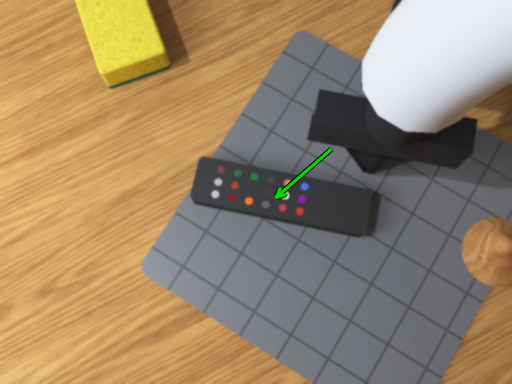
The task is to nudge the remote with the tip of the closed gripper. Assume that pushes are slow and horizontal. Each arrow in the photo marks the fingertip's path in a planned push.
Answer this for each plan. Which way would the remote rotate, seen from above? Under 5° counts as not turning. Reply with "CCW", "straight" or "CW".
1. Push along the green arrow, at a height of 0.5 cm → straight
